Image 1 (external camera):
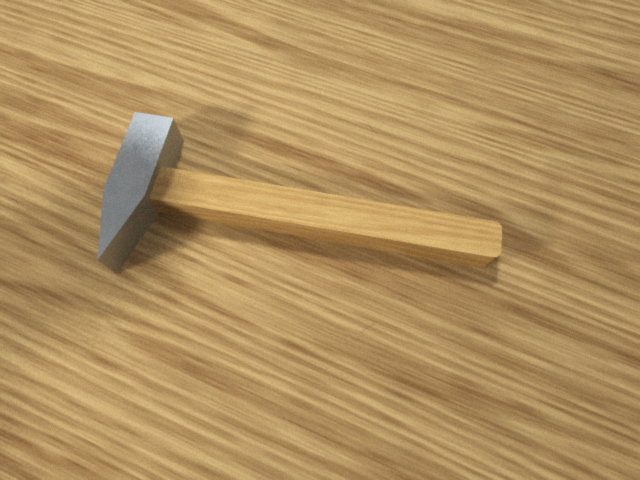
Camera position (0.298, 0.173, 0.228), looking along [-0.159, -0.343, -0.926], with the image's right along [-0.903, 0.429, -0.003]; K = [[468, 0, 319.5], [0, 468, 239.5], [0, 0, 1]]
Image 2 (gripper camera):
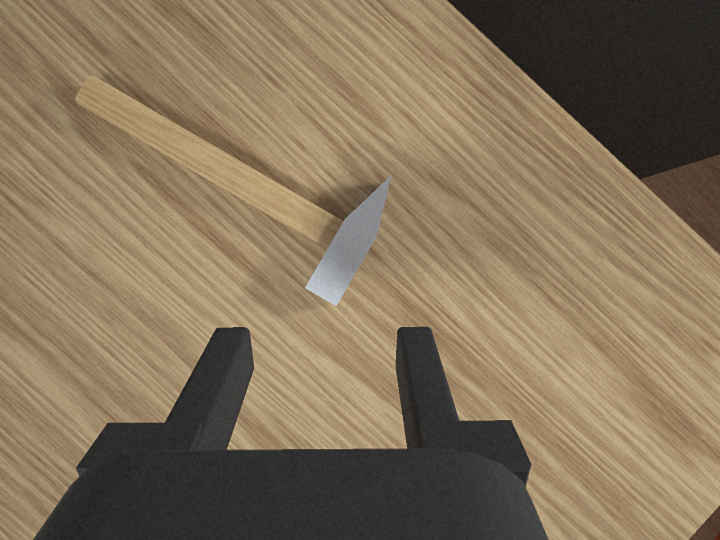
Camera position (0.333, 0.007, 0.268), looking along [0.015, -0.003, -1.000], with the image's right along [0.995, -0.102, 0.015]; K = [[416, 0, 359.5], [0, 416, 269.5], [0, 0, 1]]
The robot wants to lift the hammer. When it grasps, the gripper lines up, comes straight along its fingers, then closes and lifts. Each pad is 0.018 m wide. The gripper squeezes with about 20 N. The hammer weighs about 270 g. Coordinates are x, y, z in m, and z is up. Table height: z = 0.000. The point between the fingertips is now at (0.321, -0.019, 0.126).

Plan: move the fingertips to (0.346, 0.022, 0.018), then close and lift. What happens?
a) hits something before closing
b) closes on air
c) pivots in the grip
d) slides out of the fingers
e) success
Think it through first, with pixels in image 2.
Open fingertips: (332, 241) and (413, 241)
Their height above the table: 0.018 m
Way in: a finger hits the hammer at (328, 260).
Answer: a

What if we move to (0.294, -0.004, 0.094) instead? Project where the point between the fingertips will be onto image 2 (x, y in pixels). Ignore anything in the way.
(262, 304)

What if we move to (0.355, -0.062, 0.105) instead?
(427, 439)

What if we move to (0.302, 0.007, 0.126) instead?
(262, 279)

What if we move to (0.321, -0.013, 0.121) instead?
(323, 328)

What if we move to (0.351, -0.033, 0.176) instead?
(453, 443)

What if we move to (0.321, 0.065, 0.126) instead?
(299, 103)

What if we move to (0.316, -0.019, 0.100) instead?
(317, 338)

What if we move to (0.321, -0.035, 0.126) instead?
(329, 394)
